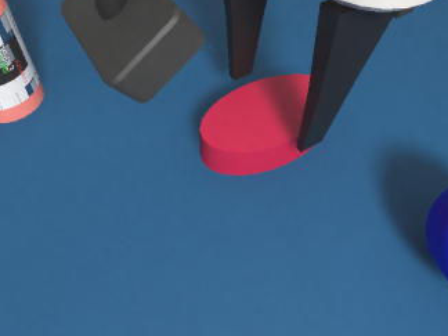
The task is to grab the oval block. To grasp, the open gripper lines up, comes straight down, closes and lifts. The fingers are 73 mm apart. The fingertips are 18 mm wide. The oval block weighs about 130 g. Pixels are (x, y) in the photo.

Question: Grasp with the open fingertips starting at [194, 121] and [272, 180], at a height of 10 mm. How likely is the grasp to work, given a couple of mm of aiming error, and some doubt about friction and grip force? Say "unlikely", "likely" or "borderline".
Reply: borderline
